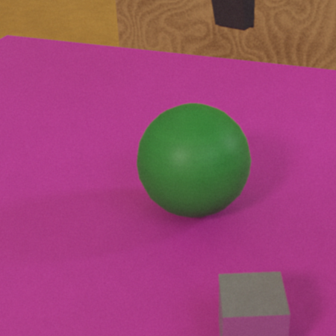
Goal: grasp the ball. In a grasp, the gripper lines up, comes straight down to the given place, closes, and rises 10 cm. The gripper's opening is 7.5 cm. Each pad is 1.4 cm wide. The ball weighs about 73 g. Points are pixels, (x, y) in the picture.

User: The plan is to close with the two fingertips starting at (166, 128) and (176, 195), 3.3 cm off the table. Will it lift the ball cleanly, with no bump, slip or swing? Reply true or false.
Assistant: true
